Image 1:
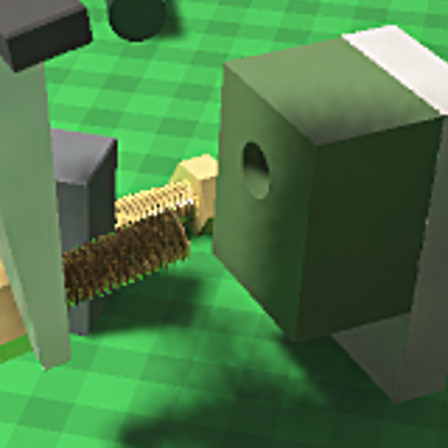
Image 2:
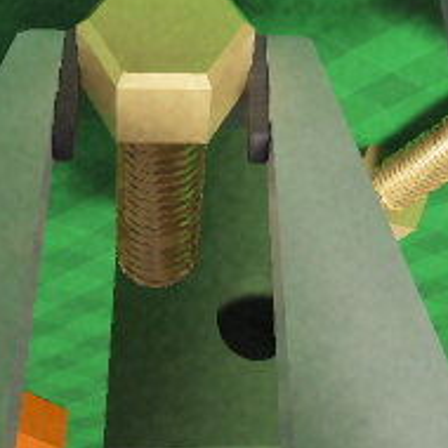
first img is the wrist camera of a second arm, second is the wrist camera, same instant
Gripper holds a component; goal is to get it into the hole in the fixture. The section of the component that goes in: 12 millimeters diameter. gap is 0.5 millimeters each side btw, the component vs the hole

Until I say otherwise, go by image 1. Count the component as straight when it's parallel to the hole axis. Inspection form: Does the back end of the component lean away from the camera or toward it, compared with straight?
The back end leans 7° away from the camera.
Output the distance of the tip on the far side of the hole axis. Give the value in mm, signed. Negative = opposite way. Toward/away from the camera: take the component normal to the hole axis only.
-13.5
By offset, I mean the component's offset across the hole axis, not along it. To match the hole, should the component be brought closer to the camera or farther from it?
Farther
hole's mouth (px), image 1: (255, 170)
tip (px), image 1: (179, 233)
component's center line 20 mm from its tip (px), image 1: (93, 269)
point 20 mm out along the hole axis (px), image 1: (175, 189)
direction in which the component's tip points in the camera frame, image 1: [0.91, -0.40, 0.15]
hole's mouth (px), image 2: (257, 317)
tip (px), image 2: (157, 250)
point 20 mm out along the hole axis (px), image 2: (266, 269)
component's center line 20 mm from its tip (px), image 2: (160, 162)
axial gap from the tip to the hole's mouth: 27.1 mm
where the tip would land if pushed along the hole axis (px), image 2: (155, 318)
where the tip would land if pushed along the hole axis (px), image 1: (291, 205)
